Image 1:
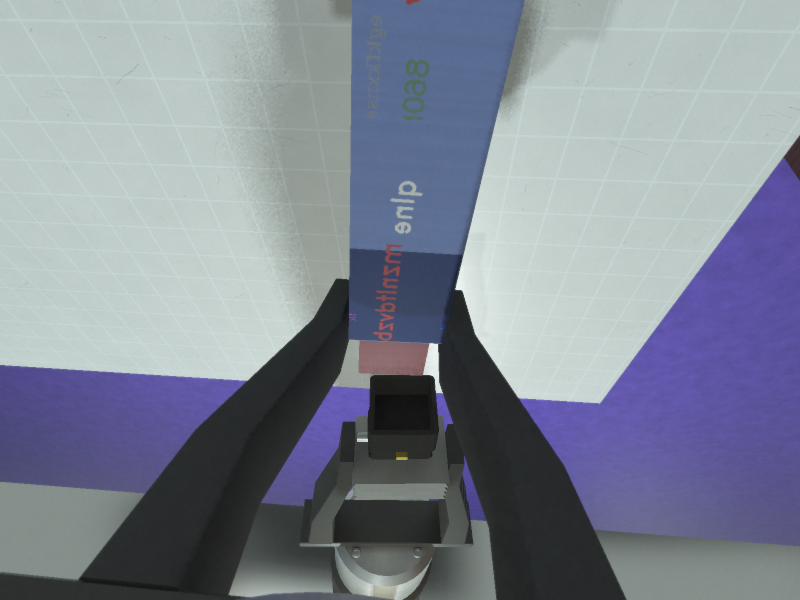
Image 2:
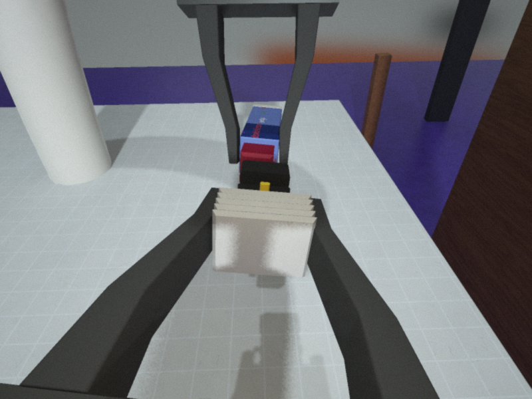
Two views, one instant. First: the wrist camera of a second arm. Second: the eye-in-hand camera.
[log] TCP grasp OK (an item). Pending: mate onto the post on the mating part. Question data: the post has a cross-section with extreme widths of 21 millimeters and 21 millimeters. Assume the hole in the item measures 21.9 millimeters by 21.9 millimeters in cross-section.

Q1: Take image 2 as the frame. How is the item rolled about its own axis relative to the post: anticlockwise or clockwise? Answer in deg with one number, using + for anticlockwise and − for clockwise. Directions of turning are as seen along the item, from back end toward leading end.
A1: -1
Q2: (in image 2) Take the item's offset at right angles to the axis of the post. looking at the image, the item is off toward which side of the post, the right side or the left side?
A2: the right side
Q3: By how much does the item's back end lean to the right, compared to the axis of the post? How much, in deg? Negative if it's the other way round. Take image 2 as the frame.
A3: +3
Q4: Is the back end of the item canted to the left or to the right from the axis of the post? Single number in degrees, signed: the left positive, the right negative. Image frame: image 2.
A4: -3
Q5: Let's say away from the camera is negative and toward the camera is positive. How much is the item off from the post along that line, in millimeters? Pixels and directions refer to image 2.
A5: +5 mm
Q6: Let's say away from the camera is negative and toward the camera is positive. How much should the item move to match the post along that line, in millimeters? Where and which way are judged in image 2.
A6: -5 mm
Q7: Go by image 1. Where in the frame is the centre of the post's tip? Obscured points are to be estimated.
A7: (390, 352)
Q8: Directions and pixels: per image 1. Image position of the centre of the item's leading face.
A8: (403, 403)
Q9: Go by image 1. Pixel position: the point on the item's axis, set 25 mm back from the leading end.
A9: (401, 434)
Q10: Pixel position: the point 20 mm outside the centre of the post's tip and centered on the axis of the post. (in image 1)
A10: (386, 385)
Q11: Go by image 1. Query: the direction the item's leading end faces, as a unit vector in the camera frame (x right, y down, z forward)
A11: [0.03, -0.68, -0.73]
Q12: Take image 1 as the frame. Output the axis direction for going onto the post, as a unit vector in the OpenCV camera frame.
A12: [0.08, -0.69, -0.72]
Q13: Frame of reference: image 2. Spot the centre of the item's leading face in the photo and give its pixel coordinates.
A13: (263, 182)
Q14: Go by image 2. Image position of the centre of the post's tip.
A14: (255, 169)
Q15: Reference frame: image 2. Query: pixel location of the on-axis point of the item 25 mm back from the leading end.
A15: (263, 205)
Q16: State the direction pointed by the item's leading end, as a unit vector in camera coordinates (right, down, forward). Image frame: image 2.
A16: [0.01, -0.51, 0.86]
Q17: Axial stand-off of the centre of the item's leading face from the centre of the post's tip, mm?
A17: 25 mm
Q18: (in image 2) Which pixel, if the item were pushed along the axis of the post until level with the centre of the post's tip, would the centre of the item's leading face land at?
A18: (266, 164)
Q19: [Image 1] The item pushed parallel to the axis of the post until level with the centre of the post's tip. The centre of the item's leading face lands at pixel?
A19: (409, 363)
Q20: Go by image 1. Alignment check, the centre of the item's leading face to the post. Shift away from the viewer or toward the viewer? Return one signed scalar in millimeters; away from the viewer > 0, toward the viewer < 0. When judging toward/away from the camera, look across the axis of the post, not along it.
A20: +3
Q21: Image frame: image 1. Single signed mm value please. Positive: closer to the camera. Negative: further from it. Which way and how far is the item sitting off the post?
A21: 3
